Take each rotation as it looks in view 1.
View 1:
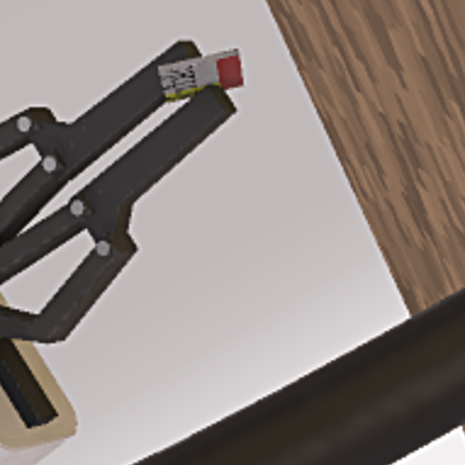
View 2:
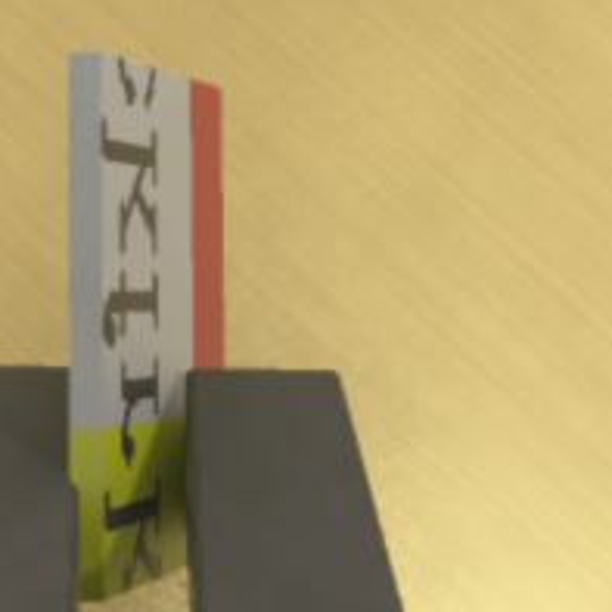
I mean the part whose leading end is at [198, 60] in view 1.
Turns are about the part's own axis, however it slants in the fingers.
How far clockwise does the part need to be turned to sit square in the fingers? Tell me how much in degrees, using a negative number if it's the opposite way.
-20

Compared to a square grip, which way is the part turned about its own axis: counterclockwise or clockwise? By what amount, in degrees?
clockwise, 20 degrees
